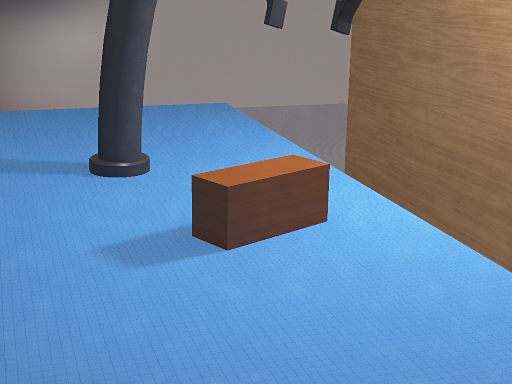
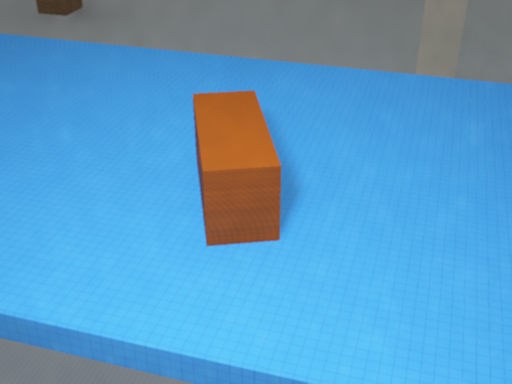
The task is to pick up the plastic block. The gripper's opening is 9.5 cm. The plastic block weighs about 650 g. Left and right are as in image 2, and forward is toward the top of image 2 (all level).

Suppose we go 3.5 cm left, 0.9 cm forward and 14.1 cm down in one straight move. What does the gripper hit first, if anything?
Nothing
